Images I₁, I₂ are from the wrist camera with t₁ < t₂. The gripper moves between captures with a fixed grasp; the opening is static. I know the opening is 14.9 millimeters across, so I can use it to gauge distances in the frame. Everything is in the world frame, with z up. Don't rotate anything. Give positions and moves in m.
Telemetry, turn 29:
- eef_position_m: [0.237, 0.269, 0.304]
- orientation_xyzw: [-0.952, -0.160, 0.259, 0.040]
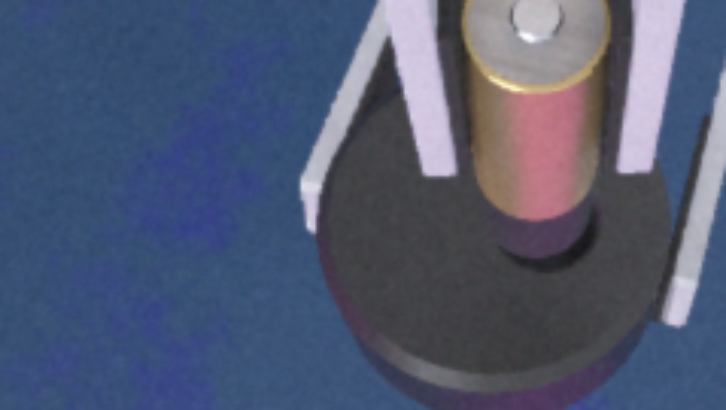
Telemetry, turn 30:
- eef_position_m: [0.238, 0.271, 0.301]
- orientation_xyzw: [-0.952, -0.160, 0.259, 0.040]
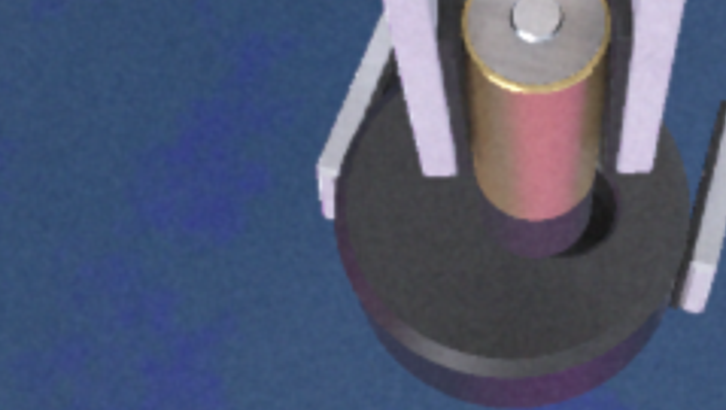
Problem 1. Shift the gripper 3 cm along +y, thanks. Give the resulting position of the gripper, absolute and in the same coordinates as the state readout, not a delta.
[0.238, 0.301, 0.301]
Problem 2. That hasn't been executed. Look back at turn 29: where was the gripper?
[0.237, 0.269, 0.304]
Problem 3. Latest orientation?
[-0.952, -0.160, 0.259, 0.040]
